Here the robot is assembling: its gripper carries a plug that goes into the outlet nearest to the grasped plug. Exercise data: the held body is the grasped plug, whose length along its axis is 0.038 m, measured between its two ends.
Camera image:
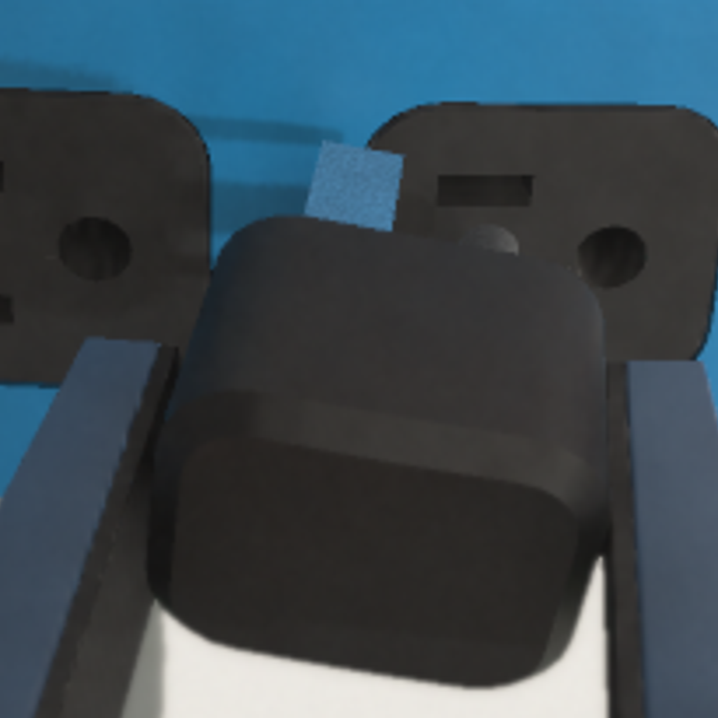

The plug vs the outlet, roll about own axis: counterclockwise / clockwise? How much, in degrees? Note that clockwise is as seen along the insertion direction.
6° clockwise

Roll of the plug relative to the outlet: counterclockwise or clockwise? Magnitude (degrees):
6° clockwise

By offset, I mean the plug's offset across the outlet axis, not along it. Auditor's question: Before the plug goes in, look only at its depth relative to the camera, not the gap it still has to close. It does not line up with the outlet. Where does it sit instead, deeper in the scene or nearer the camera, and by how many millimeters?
Nearer the camera, 6.6 mm

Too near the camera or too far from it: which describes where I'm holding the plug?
Too near the camera.

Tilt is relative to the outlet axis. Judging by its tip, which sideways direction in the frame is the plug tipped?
Right

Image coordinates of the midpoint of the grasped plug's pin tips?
(415, 233)

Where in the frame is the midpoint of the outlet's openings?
(541, 258)

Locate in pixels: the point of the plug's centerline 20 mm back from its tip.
(393, 388)

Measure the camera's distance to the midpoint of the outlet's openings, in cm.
13.6 cm

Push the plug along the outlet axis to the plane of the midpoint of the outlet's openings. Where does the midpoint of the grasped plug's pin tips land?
(412, 214)

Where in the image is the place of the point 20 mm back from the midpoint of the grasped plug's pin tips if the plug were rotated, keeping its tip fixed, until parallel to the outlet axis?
(437, 381)
